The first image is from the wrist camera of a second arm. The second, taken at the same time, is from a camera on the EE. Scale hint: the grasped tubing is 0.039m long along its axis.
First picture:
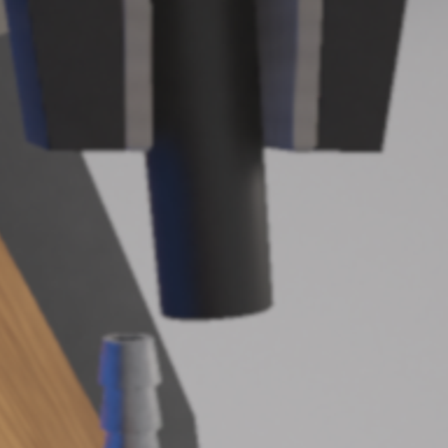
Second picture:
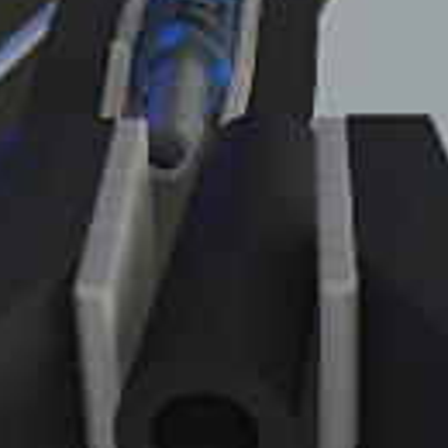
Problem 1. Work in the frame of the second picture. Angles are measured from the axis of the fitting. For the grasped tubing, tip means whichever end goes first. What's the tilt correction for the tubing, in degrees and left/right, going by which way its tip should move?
5° left
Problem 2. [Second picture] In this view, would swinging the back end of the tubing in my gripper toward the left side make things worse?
Yes
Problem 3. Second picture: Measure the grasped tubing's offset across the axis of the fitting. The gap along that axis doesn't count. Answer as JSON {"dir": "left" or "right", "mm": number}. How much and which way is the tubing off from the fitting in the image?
{"dir": "right", "mm": 9}
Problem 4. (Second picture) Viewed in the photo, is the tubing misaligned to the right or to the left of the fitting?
Right
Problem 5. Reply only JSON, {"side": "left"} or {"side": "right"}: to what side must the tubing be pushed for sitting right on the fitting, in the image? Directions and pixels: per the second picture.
{"side": "left"}
